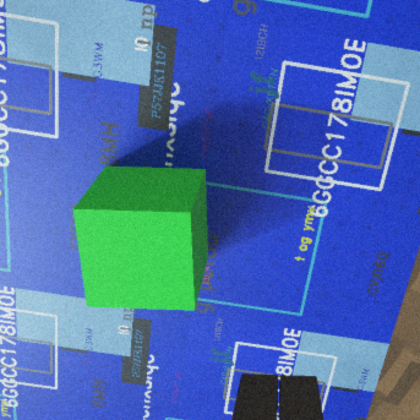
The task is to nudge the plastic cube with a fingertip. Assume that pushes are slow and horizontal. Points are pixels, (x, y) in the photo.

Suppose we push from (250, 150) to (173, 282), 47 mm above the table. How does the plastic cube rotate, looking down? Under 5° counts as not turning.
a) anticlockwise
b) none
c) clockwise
c
